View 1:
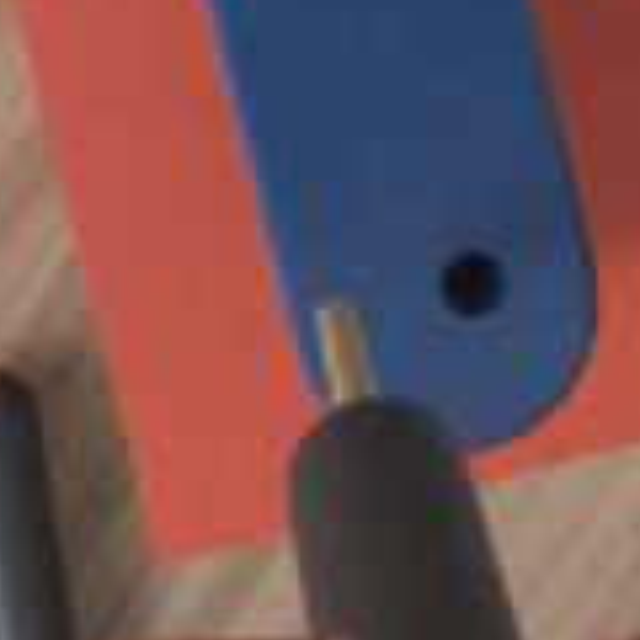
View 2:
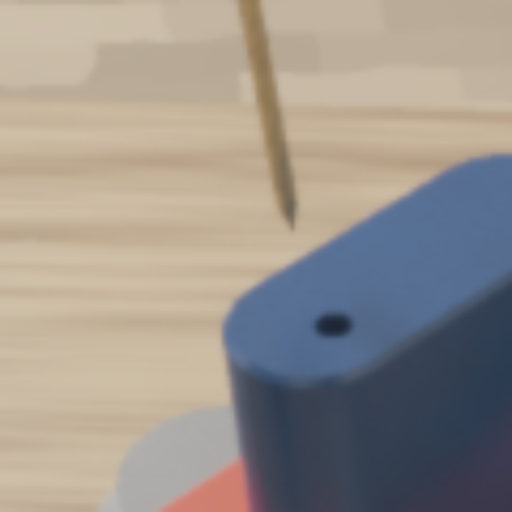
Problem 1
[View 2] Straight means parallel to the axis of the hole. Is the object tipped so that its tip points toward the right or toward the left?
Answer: Its tip points toward the right.
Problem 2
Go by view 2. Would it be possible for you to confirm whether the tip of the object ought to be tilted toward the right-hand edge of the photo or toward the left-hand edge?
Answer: It ought to be tilted toward the left-hand edge.
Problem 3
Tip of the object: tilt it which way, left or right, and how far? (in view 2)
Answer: 3° to the left
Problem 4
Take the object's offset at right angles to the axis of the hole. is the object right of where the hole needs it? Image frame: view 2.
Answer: no
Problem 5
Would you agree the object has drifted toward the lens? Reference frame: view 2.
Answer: No
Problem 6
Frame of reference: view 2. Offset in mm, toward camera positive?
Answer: -7.9 mm
